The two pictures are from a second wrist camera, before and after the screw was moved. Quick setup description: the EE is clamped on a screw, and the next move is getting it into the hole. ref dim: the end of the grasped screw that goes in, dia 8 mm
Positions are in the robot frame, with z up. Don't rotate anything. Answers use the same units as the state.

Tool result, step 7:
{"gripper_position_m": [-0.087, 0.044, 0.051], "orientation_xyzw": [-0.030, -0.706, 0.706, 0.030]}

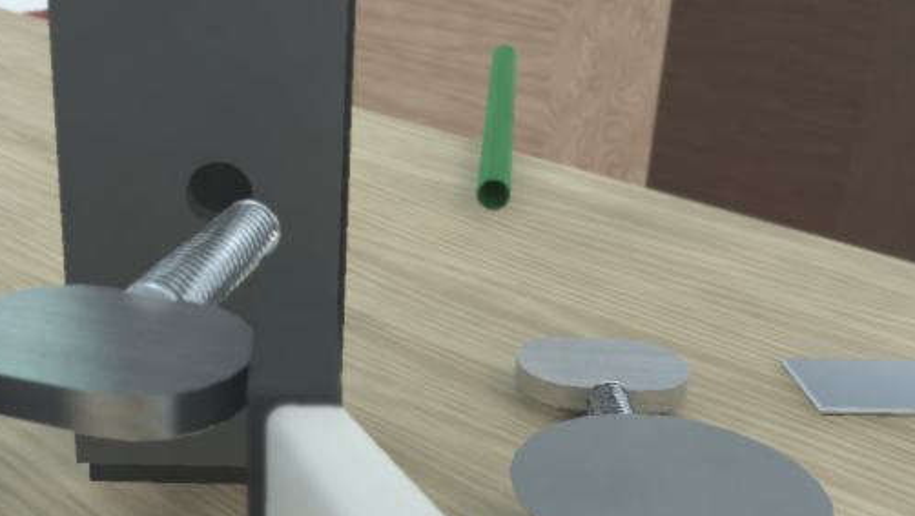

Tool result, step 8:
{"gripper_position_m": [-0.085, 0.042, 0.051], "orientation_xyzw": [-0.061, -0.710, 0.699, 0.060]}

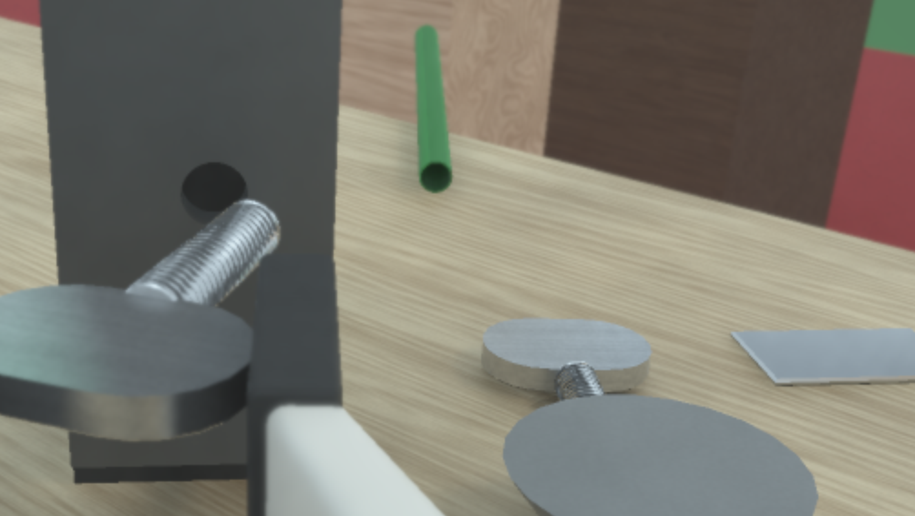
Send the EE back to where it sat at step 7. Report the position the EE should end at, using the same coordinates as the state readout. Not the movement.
[-0.087, 0.044, 0.051]
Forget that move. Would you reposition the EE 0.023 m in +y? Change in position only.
[0.000, 0.023, 0.000]
